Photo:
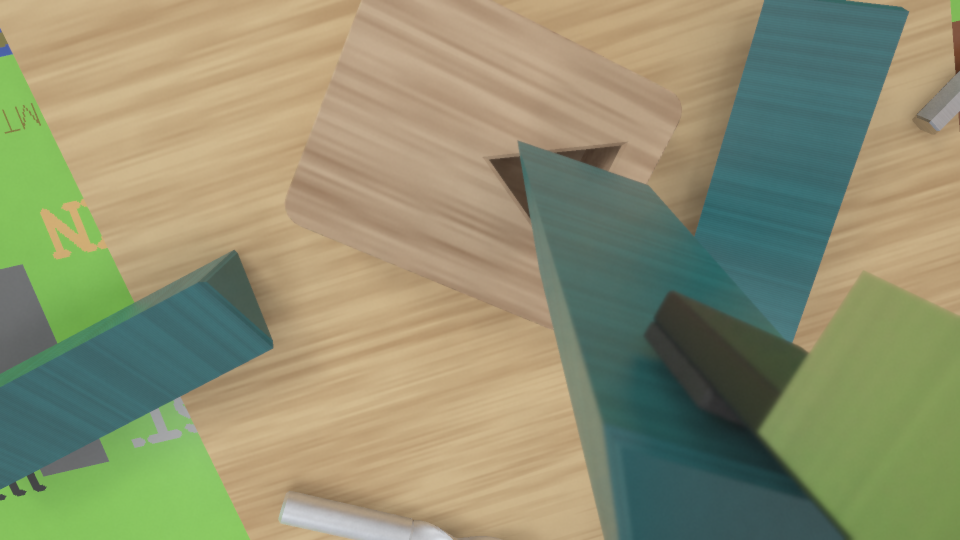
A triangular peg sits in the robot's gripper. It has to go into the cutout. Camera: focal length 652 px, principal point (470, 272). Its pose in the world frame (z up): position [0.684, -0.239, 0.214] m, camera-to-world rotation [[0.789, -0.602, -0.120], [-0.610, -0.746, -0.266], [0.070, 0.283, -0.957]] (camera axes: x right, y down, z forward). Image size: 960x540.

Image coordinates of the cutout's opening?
(558, 191)
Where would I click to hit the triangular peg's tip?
(567, 198)
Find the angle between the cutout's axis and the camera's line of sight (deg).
15.0°
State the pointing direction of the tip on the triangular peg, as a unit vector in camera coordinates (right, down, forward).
[0.00, -0.41, 0.91]
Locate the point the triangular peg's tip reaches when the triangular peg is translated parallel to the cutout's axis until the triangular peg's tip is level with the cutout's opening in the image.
(559, 191)
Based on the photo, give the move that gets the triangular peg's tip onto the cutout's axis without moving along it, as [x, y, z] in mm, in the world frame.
[-0.1, 0.2, 0.0]
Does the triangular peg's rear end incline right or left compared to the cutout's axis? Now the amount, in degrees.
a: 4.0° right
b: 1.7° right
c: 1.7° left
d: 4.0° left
d
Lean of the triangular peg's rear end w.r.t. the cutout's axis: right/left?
Left
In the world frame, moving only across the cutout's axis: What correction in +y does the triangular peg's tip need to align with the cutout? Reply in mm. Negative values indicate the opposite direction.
0.2
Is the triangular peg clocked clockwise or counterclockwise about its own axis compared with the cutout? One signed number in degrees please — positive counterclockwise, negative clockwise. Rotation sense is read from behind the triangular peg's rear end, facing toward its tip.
-24.0
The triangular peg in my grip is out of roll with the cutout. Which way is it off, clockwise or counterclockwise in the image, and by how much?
Clockwise, by 24.0°.
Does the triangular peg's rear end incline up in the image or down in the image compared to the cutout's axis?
Down
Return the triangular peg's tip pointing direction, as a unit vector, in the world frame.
[0.13, 0.06, -0.99]
